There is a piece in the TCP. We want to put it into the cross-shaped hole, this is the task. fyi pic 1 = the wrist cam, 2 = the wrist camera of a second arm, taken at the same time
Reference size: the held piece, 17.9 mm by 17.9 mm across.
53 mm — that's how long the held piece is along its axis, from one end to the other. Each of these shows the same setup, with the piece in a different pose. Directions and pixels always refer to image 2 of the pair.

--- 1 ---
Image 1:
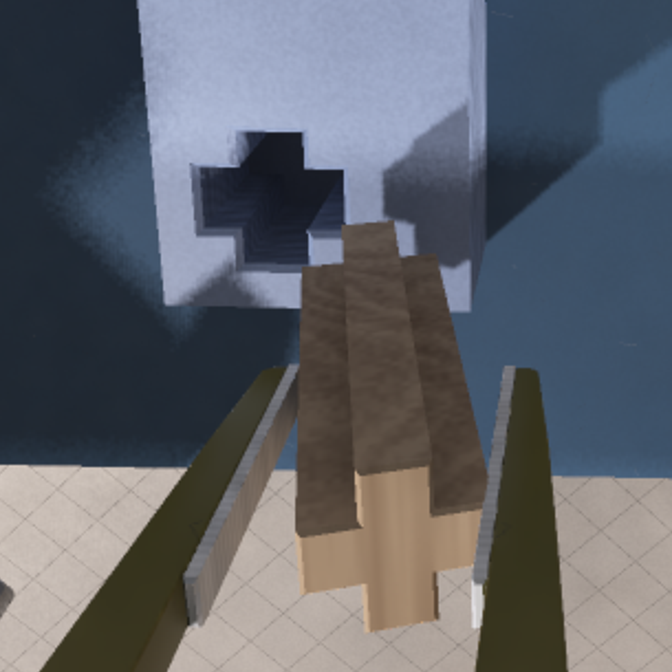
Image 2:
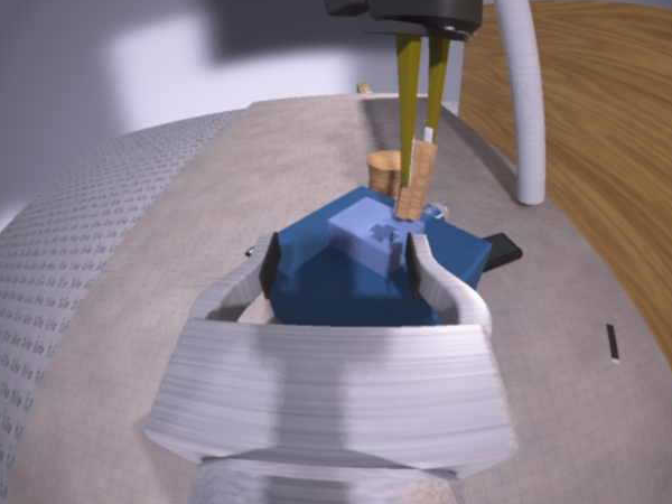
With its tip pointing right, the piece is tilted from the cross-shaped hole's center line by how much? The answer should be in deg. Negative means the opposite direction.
-8

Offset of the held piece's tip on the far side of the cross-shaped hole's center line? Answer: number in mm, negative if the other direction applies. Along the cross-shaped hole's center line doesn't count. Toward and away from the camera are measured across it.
8.9

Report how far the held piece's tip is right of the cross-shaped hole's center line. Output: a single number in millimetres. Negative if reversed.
15.0

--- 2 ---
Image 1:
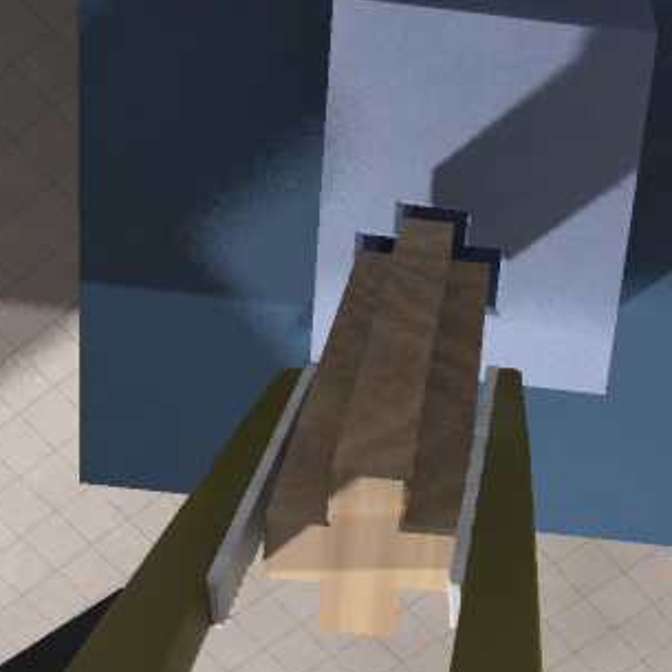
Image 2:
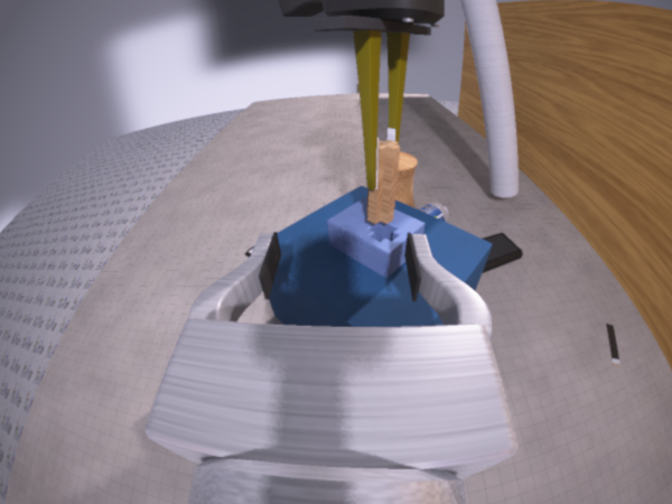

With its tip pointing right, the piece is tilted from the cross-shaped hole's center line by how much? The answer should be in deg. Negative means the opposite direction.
-2

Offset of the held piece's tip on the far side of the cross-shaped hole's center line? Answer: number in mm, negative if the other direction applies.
2.7

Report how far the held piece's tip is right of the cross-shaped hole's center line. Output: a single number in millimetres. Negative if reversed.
-3.3

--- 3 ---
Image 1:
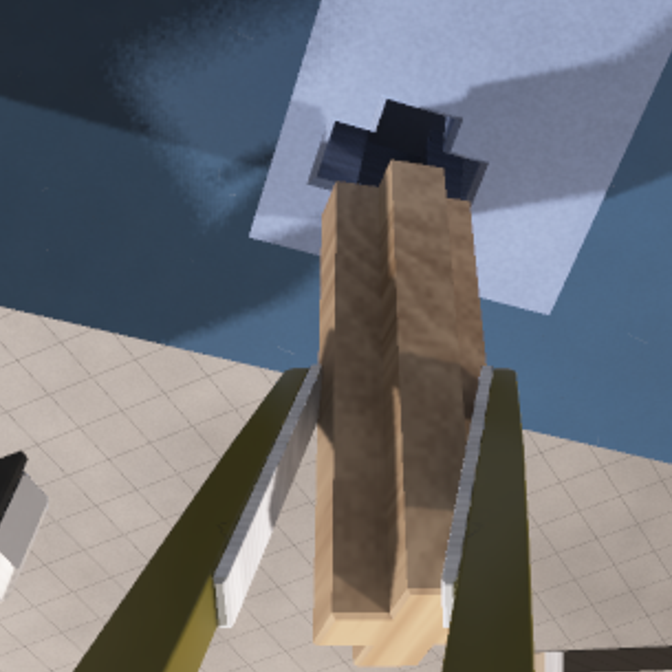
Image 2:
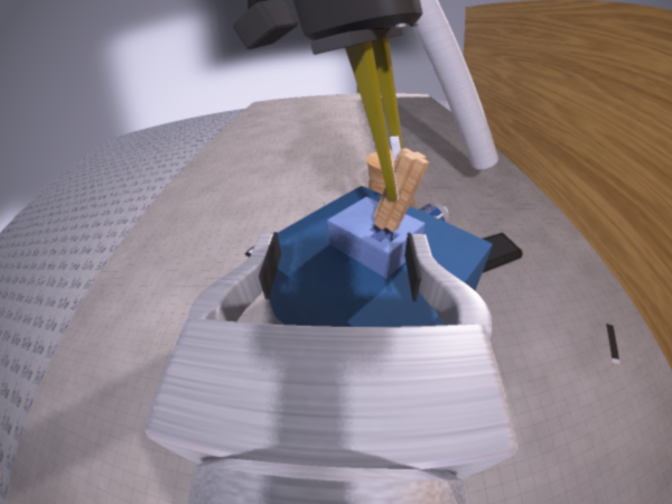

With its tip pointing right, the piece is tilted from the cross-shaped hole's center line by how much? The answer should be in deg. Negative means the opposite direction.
-17

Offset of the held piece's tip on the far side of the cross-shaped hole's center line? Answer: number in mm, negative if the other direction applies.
0.2

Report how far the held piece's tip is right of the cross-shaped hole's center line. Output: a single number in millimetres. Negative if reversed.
0.8
